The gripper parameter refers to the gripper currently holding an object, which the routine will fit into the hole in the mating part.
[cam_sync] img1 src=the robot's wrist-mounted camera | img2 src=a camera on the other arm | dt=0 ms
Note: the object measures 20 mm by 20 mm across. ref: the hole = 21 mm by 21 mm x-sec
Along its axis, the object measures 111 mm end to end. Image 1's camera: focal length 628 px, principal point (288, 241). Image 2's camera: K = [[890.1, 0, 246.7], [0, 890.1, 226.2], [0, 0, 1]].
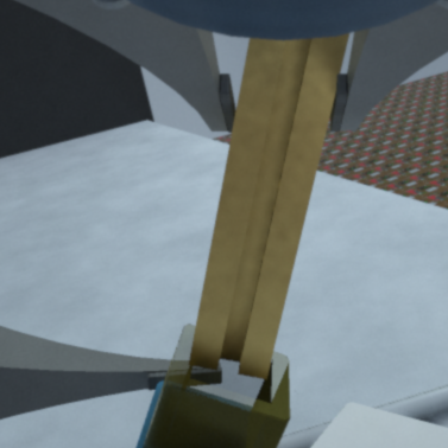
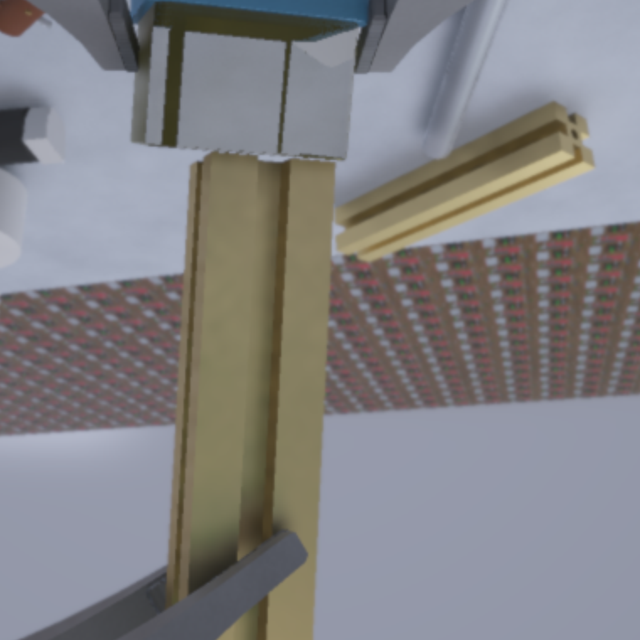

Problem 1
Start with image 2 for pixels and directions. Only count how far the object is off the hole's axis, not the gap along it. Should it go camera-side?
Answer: No.
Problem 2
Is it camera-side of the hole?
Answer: Yes.
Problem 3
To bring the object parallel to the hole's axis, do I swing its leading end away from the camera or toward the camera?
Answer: Toward
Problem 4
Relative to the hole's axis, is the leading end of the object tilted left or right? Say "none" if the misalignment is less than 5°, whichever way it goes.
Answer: none
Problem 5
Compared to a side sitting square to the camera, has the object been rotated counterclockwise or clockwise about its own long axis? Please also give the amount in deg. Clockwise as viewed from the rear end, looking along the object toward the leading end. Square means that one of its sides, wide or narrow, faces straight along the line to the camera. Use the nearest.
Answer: 14° clockwise
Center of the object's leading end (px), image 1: (231, 351)
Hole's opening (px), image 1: (234, 368)
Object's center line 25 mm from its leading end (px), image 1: (249, 267)
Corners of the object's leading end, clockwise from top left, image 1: (199, 326), (269, 340), (266, 379), (188, 365)
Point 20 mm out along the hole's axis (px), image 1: (260, 303)
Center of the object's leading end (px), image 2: (259, 163)
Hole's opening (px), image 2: (231, 151)
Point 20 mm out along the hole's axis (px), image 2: (222, 269)
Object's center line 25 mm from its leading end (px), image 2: (251, 314)
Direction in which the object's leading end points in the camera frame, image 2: [0.05, -1.00, 0.05]
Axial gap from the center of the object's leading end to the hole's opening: 1.7 mm
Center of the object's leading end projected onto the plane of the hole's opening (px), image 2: (260, 153)
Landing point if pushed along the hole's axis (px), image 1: (229, 357)
